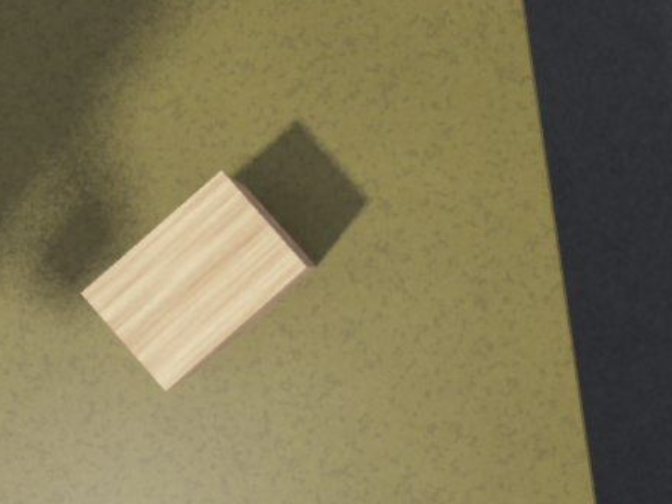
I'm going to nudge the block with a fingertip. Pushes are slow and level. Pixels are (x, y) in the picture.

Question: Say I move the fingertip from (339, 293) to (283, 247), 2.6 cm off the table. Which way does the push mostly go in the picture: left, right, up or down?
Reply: left

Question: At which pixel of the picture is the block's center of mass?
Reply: (209, 279)

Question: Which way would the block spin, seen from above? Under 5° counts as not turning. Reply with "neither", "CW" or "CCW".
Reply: CCW
